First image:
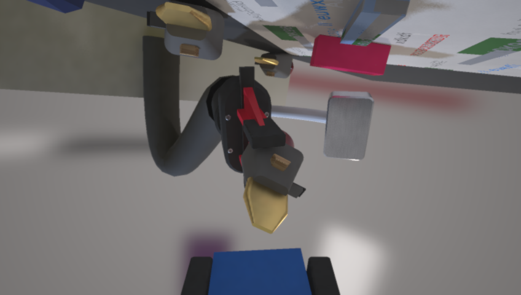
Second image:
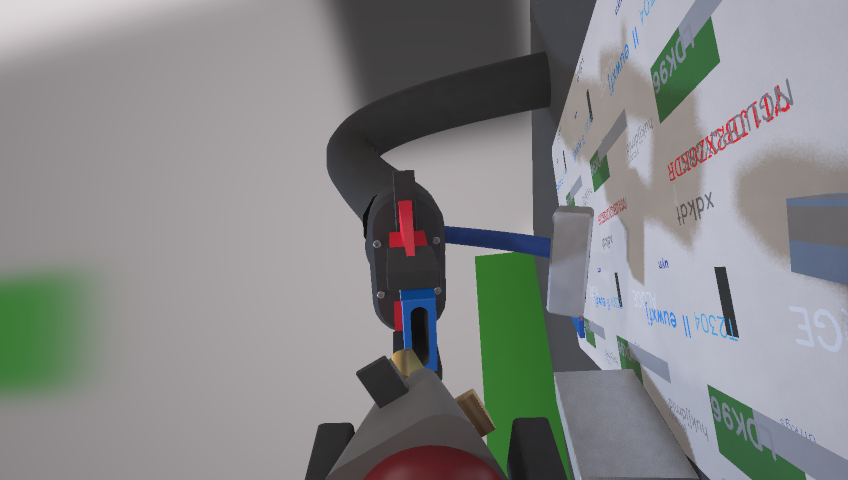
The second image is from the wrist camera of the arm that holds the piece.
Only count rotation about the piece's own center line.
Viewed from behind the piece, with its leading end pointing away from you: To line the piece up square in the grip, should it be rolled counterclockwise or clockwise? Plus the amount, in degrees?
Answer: 28 deg clockwise
